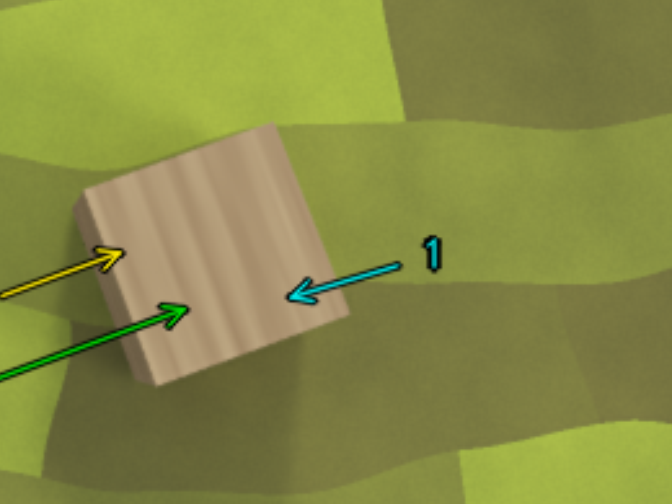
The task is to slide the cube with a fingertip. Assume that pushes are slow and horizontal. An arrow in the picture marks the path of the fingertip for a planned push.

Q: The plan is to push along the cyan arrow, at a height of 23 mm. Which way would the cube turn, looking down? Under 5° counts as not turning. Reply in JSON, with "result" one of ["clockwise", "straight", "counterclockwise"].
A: {"result": "clockwise"}
